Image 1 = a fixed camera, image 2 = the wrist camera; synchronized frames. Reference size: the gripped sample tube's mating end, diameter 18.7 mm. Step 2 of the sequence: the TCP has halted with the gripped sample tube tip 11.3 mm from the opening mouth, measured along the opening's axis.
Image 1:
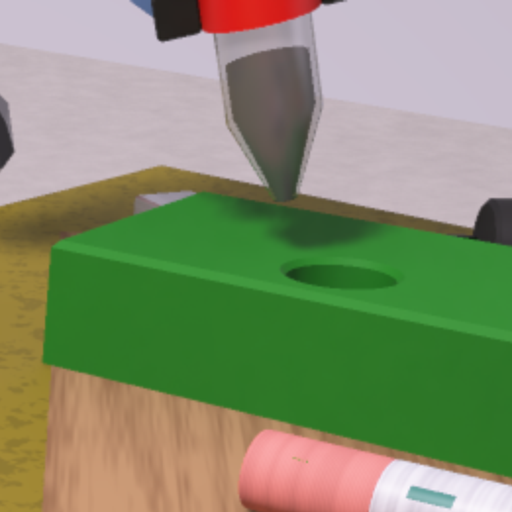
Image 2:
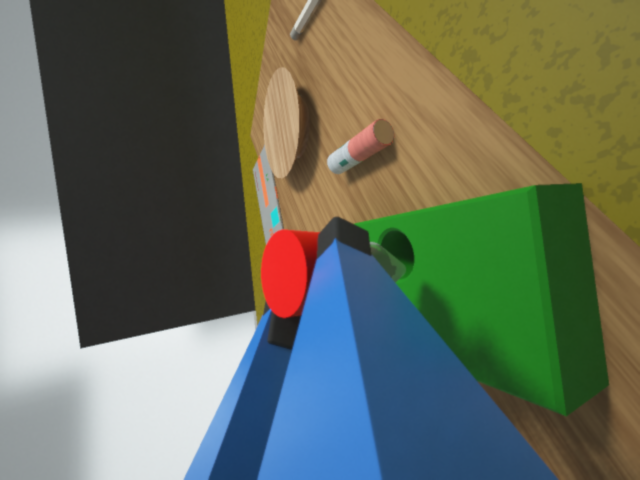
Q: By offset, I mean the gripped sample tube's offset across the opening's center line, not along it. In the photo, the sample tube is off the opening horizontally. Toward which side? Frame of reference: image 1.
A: The left side

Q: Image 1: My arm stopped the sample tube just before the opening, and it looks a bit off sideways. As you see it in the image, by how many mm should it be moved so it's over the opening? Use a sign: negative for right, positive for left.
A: -12.6 mm
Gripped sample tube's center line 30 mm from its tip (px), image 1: (265, 46)
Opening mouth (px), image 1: (341, 272)
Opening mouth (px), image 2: (393, 255)

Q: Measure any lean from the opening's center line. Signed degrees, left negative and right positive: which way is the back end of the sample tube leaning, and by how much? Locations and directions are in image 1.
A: -14°

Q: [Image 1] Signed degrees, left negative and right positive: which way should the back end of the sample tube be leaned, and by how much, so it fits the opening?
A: +14°

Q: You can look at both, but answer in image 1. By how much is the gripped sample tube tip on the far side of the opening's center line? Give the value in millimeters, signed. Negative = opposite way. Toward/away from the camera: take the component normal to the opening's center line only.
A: 10.5

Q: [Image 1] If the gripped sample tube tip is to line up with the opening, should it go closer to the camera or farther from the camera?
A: Closer
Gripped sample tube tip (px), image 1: (285, 198)
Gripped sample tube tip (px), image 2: (400, 269)
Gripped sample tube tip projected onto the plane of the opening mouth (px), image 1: (278, 254)
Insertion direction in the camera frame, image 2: [0.89, -0.11, 0.45]
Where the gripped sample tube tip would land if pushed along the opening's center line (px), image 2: (423, 264)
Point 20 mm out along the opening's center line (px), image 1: (356, 169)
